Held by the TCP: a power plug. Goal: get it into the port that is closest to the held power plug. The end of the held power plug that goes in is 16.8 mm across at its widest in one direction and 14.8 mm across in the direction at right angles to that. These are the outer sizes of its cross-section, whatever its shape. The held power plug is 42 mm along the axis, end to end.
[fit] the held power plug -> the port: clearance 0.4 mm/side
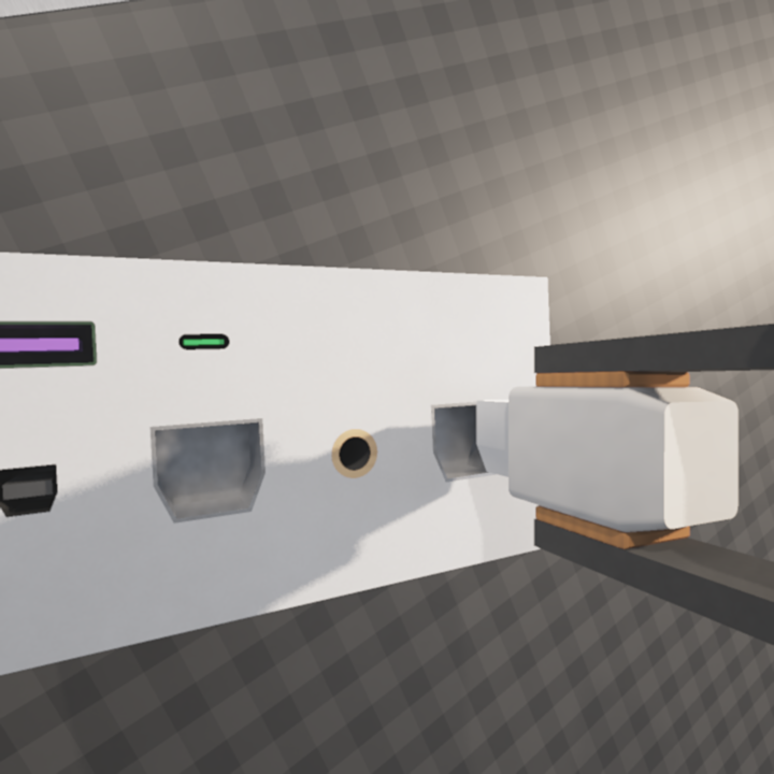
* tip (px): (509, 434)
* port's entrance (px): (469, 440)
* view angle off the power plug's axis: 38.6°
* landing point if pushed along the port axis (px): (487, 431)
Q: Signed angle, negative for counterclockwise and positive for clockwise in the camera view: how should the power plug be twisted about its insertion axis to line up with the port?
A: -2.9°
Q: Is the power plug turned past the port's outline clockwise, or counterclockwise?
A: clockwise
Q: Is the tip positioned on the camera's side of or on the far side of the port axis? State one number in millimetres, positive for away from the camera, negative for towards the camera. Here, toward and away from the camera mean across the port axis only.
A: +4.4
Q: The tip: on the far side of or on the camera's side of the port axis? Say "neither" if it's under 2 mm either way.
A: far side
